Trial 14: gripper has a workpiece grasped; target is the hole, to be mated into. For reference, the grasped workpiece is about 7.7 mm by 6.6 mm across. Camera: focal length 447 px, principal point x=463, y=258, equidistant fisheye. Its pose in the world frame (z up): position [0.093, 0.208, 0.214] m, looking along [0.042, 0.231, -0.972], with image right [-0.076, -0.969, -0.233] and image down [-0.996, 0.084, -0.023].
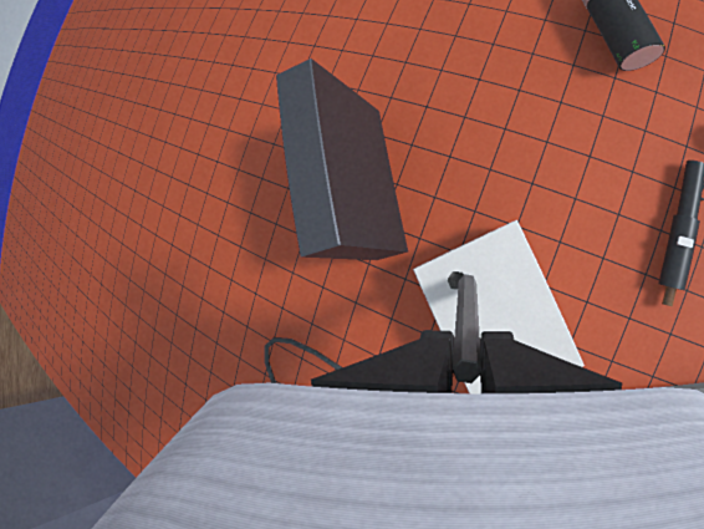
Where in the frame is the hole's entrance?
x=456, y=280
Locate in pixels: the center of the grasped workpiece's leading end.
x=467, y=282
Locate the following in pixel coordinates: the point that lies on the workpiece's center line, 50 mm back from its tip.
x=467, y=327
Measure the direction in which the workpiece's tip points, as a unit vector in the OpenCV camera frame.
[0.01, -0.23, 0.97]
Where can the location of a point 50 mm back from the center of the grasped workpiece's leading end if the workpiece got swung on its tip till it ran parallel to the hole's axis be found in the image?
x=447, y=279
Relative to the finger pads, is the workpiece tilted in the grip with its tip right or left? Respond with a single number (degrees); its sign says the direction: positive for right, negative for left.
0.0
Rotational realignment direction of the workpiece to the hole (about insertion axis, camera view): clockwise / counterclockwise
counterclockwise
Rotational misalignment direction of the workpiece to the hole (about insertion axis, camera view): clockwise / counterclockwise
clockwise
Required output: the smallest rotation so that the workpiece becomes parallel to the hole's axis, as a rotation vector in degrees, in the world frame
[-5, 18, 2]
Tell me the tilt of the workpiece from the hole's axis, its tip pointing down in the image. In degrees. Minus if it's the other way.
-17.4
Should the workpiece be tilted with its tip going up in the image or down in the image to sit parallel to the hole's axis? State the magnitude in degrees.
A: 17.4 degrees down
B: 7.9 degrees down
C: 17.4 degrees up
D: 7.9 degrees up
A
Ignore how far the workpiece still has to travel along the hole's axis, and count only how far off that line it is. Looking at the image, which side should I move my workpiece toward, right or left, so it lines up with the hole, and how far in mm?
Left, 5.1 mm
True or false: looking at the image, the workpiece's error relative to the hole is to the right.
True
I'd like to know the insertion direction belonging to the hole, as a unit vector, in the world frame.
[-0.04, 0.10, -0.99]
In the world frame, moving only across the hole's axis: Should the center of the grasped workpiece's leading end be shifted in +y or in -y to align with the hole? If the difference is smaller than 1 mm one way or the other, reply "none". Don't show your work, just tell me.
+y
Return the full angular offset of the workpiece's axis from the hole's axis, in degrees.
18.7 degrees
